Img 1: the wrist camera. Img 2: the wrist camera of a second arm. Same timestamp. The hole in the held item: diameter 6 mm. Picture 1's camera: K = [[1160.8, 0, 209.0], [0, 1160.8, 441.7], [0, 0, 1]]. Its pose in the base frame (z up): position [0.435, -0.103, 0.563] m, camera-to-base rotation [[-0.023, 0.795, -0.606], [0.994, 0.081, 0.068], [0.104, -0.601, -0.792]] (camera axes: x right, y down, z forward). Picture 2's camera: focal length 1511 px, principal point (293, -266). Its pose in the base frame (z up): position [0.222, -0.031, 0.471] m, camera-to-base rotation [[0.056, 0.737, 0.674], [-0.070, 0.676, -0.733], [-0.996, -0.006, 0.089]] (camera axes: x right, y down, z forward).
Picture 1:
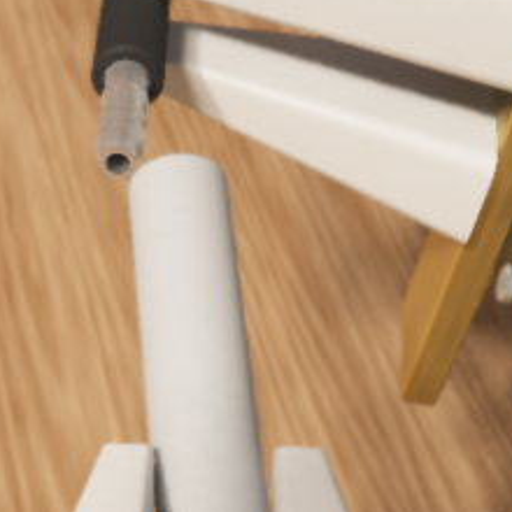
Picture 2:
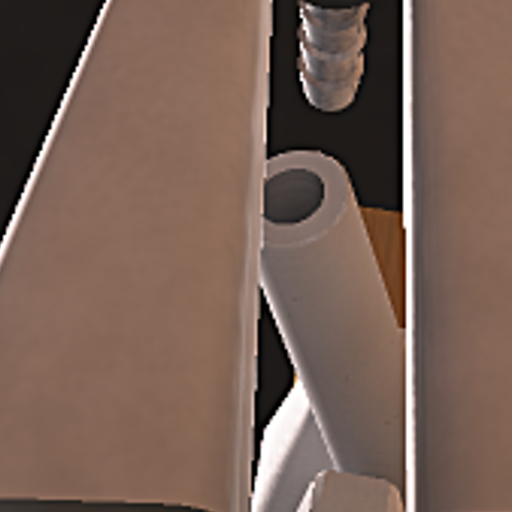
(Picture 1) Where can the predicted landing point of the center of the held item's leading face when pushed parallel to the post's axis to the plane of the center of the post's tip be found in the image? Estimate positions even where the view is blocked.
(180, 147)
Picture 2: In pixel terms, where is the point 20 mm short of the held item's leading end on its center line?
(342, 334)
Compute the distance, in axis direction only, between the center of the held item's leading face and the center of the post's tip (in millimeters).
6.6
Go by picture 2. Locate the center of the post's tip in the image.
(330, 89)
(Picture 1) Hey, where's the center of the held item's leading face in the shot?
(178, 185)
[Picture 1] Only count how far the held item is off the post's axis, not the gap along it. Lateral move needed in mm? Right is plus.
-6.7 mm
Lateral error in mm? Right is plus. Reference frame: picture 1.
6.7 mm
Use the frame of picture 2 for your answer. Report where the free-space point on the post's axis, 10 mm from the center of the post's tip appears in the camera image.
(327, 152)
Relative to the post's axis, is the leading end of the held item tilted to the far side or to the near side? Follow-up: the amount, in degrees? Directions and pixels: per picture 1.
15° to the near side
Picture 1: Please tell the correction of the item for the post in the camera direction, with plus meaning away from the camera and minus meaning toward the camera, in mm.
+2.9 mm
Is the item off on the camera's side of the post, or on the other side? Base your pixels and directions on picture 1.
the camera's side
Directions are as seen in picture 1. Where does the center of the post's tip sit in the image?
(117, 163)
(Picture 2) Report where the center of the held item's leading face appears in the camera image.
(291, 196)
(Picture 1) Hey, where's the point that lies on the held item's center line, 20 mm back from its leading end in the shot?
(195, 349)
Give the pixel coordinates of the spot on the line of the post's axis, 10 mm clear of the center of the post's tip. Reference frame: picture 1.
(111, 221)
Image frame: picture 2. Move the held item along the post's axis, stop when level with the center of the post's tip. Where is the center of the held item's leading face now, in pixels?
(291, 154)
